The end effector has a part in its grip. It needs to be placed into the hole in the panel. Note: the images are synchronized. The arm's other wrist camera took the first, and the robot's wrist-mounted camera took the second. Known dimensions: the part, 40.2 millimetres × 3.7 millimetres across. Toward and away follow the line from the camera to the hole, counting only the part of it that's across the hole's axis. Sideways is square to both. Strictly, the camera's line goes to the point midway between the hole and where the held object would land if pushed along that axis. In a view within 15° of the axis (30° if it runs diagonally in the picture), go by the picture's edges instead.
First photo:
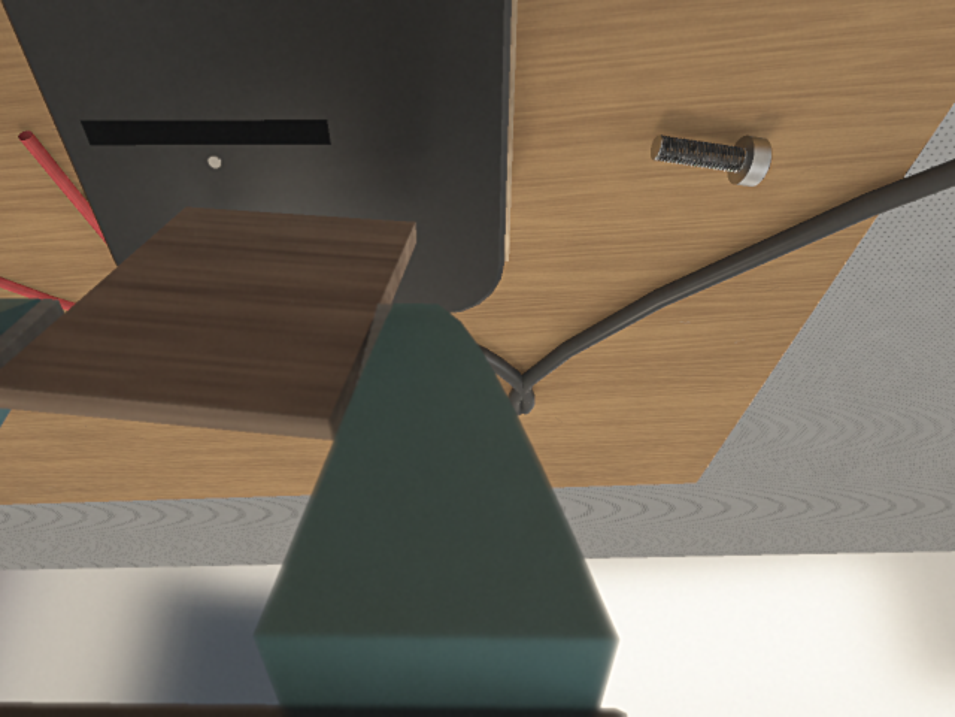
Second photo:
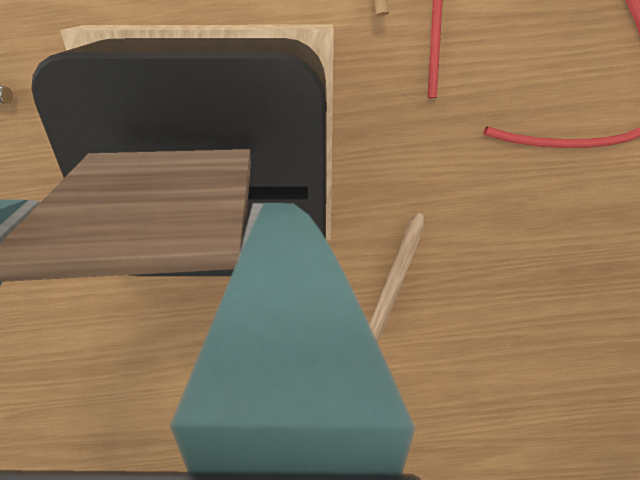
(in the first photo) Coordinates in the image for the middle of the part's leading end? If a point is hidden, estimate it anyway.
[301, 223]
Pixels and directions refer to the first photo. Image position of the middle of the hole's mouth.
[207, 132]
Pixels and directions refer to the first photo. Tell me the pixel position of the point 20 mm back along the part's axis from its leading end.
[254, 285]
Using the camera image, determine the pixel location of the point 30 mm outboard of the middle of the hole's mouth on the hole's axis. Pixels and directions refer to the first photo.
[123, 211]
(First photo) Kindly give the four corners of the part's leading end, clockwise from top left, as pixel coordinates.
[186, 206], [415, 221], [416, 241], [192, 225]
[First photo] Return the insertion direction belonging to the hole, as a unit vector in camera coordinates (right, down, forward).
[0.00, -0.63, 0.78]
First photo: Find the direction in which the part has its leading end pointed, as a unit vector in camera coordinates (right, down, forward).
[0.12, -0.62, 0.77]
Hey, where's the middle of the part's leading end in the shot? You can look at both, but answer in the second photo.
[172, 157]
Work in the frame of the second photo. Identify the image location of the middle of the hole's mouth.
[238, 193]
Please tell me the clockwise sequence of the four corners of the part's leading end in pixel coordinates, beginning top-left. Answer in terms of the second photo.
[88, 153], [249, 149], [250, 162], [93, 166]
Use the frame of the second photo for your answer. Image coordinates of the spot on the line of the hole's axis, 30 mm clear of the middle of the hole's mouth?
[215, 252]
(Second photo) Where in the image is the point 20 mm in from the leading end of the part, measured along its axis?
[154, 192]
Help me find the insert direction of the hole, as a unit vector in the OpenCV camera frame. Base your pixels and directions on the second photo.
[0.00, -0.55, 0.83]
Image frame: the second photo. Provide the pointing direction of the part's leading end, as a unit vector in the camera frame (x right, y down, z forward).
[-0.11, -0.55, 0.83]
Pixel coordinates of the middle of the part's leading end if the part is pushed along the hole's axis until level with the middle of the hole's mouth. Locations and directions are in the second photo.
[179, 149]
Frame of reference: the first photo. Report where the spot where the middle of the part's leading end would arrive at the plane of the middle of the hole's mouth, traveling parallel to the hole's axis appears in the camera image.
[309, 208]
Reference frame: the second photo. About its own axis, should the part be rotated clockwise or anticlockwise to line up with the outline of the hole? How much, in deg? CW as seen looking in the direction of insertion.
1 deg anticlockwise
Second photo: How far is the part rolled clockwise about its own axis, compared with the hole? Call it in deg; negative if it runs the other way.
1
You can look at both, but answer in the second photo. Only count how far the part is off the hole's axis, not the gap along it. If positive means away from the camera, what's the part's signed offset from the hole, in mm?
-2.9 mm
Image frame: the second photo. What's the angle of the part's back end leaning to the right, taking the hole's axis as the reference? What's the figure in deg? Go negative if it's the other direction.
5
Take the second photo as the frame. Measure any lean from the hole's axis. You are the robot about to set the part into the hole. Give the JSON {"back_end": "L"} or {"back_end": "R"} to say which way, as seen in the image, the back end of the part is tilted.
{"back_end": "R"}
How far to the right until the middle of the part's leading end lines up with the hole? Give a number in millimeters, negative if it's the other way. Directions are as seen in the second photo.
19.6
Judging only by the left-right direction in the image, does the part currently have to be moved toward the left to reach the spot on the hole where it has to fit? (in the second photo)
No
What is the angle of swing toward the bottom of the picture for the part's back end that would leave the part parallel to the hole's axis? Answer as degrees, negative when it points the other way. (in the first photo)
0
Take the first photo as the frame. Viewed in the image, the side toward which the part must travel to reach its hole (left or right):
Left
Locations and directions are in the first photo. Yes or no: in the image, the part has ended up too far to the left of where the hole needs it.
No
